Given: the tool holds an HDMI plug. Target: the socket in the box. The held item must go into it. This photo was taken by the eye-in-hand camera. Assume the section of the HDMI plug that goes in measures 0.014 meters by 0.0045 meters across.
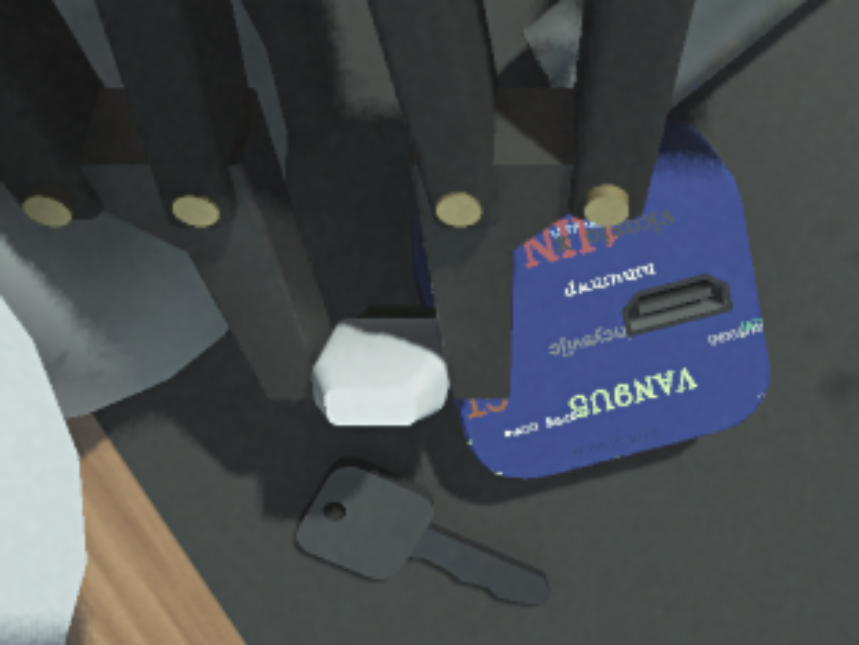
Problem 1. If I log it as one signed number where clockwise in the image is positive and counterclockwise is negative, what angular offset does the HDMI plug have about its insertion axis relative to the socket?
13°
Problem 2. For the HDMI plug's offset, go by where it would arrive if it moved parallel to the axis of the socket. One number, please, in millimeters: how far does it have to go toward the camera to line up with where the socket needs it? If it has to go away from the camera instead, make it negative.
-6.9 mm
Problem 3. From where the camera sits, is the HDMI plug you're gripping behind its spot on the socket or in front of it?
In front
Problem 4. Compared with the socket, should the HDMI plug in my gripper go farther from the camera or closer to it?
It should go farther from the camera.
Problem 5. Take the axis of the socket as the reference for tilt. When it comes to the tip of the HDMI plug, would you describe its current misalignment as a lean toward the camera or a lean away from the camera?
Away
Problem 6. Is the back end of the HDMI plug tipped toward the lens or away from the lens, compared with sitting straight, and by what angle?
Toward the lens, 5°
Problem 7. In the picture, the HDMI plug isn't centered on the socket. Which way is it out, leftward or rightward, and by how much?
Leftward, 39.7 mm
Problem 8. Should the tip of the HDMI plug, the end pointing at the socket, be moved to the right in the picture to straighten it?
No
